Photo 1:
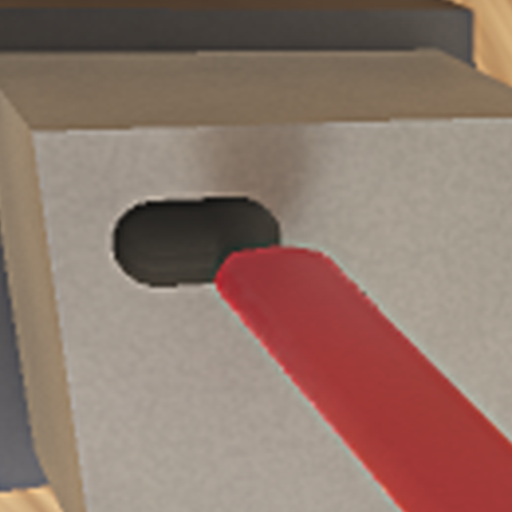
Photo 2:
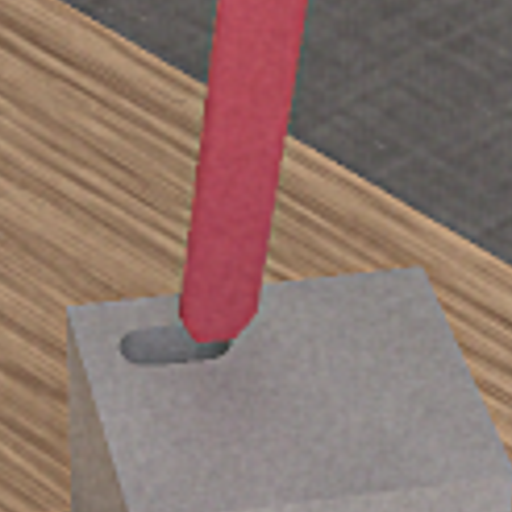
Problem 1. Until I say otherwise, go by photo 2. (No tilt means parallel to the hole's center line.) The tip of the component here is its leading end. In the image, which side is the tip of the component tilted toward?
Left
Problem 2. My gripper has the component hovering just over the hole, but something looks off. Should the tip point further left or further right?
Further right.
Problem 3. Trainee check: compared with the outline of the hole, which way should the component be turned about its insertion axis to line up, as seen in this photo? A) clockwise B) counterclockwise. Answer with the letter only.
A
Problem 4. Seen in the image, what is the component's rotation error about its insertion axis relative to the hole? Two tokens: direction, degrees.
anticlockwise 4
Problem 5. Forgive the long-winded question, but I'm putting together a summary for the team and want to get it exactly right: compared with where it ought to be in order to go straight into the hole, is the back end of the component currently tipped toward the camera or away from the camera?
Toward
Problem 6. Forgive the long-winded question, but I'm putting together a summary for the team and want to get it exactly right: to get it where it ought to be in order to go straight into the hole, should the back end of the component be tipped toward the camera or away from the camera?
Away
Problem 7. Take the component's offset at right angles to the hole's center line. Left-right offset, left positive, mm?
-5.1 mm
